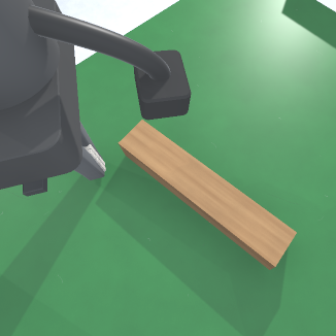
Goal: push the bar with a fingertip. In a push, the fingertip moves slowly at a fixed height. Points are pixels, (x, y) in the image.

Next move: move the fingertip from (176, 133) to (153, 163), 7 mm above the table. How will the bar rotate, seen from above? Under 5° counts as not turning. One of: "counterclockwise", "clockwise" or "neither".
counterclockwise
